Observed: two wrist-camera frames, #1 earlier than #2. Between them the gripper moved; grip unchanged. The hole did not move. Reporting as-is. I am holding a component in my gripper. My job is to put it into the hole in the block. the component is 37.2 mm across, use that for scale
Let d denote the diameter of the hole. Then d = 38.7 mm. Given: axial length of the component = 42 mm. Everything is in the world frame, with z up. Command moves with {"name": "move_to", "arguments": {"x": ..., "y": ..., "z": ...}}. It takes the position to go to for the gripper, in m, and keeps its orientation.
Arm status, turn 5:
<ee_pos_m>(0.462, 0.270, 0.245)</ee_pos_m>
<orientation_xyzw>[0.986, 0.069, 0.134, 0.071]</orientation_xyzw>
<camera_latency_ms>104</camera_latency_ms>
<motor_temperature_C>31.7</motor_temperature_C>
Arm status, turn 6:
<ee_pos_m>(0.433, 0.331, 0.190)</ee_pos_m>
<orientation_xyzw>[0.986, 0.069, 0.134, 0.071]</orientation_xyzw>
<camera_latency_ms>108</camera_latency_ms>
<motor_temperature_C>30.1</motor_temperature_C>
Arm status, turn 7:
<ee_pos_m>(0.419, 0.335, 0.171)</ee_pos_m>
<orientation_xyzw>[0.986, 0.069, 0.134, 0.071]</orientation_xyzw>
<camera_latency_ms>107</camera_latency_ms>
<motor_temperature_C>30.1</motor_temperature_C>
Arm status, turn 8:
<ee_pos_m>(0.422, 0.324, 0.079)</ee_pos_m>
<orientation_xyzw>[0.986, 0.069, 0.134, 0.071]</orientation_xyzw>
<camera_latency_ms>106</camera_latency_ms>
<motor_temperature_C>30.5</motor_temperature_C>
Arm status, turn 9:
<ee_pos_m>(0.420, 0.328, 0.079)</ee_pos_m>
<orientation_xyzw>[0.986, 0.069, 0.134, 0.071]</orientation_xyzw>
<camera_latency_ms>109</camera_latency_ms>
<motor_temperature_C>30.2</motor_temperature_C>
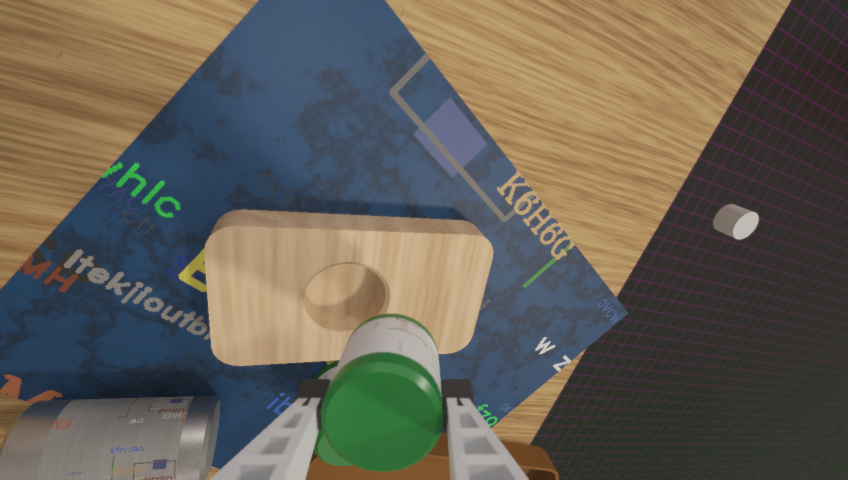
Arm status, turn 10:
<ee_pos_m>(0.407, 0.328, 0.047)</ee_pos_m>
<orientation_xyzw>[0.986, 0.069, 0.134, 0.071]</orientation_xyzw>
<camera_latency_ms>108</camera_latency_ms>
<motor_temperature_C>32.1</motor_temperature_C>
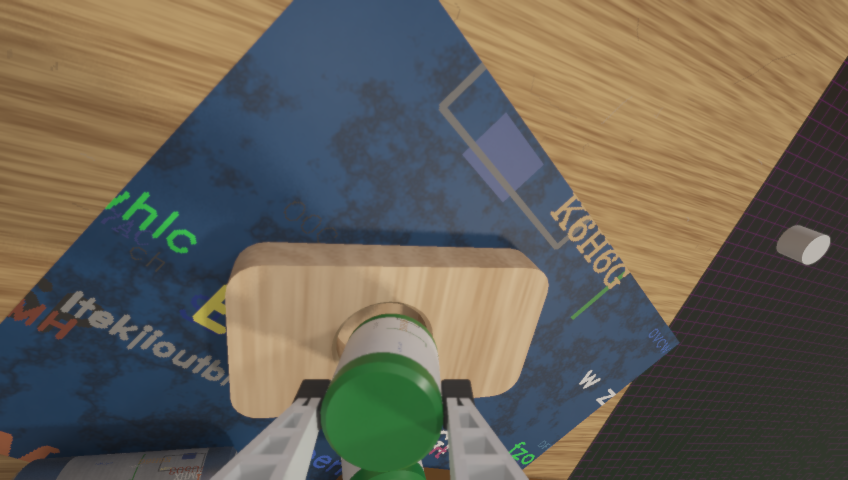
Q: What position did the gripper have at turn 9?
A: (0.420, 0.328, 0.079)
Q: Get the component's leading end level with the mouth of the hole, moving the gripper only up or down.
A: {"name": "move_to", "arguments": {"x": 0.407, "y": 0.328, "z": 0.040}}
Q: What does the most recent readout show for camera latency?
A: 108 ms
